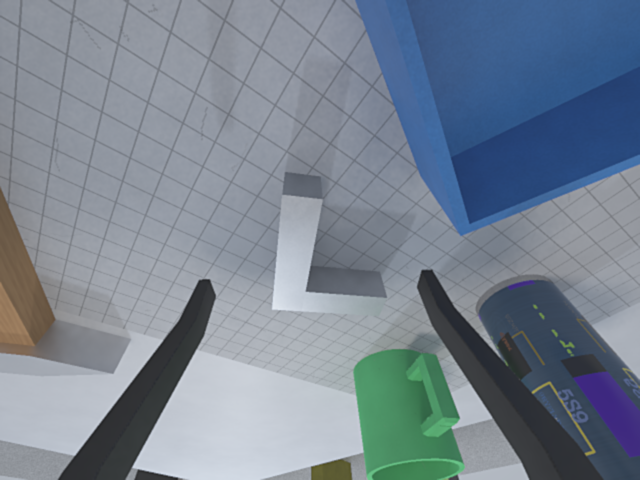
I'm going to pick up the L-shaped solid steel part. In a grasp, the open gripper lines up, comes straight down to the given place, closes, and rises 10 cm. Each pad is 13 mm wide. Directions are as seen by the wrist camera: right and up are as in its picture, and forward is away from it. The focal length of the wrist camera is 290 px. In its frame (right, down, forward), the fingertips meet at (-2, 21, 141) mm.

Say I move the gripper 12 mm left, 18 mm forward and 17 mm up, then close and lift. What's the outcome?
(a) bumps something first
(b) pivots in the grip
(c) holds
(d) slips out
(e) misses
c

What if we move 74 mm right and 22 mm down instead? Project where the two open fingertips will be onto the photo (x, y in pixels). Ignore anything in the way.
(366, 332) and (569, 323)

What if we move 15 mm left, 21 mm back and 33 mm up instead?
(159, 215) and (401, 206)

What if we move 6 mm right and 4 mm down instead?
(226, 295) and (431, 286)

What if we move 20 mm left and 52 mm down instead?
(172, 395) and (378, 384)

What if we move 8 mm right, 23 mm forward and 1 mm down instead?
(241, 282) and (418, 274)

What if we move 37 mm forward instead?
(235, 277) and (398, 270)

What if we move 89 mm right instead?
(396, 287) and (599, 278)

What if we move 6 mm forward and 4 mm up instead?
(217, 278) and (414, 270)
